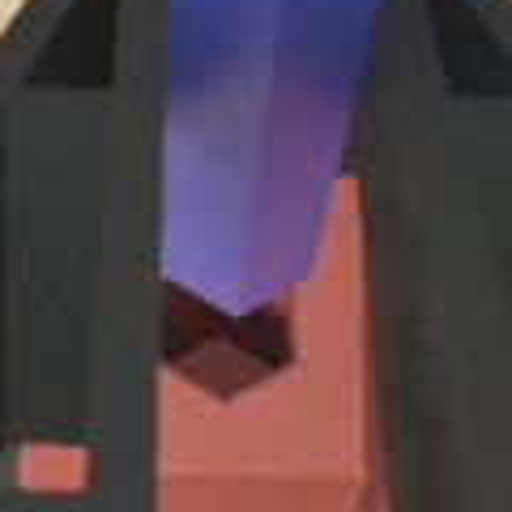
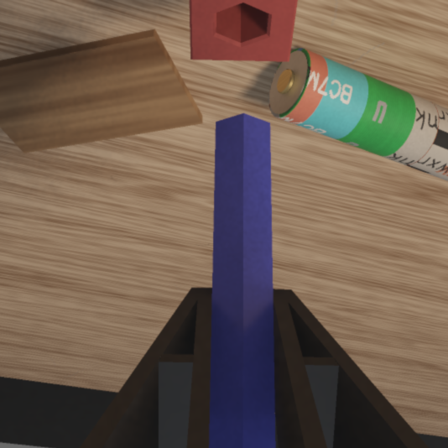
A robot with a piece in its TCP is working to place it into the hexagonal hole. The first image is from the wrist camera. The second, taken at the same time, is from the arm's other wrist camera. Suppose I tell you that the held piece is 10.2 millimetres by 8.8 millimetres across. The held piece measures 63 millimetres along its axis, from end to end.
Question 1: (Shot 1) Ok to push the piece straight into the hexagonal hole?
Yes. It's lined up and straight, so guide it straight in.
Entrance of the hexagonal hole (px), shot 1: (228, 318)
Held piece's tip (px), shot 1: (237, 231)
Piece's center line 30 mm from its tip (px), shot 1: (257, 71)
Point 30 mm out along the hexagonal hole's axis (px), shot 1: (243, 197)
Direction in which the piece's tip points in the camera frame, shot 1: [-0.01, 0.44, 0.90]
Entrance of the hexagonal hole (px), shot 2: (242, 25)
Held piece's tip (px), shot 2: (242, 131)
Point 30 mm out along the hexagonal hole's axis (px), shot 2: (241, 171)
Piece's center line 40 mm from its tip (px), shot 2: (241, 366)
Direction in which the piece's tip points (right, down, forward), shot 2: [0.02, -0.89, 0.46]
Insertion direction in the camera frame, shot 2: [0.02, -0.88, 0.47]
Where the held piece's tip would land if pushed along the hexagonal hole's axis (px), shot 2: (242, 25)
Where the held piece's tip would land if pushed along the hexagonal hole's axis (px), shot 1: (227, 317)
